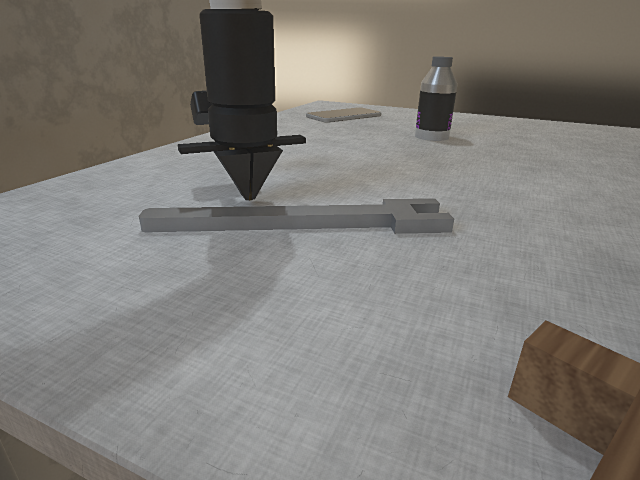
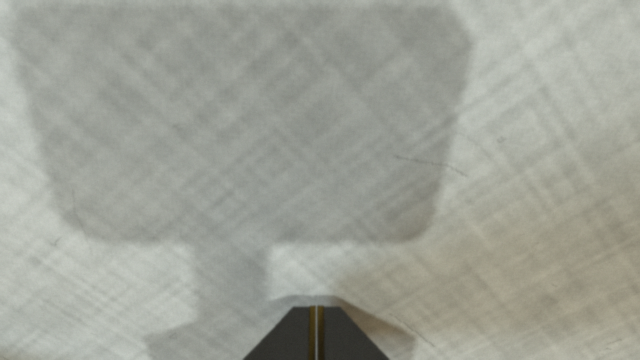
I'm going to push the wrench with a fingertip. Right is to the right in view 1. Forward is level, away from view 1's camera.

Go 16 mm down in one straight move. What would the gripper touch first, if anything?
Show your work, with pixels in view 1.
Path of the gripper's tip: (247, 197) to (248, 213)
Height above the table: 5 mm to -11 mm
After 6 mm, a finger hits the table at (246, 200).
Answer: The table
